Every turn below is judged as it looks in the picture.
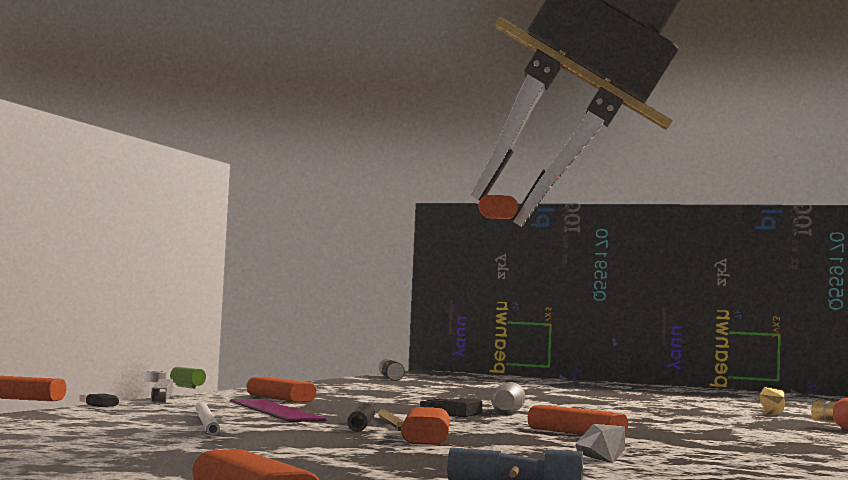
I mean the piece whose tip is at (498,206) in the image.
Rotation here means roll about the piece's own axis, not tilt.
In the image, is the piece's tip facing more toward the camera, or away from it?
Toward

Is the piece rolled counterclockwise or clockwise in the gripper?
Counterclockwise
